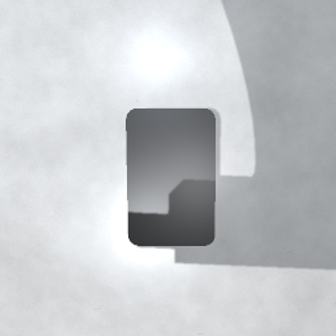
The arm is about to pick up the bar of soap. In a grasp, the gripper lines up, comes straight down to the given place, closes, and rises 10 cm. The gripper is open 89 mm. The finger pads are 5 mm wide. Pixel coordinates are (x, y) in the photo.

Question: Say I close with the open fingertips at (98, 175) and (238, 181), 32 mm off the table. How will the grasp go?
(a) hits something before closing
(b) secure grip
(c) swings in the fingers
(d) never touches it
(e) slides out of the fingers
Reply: d
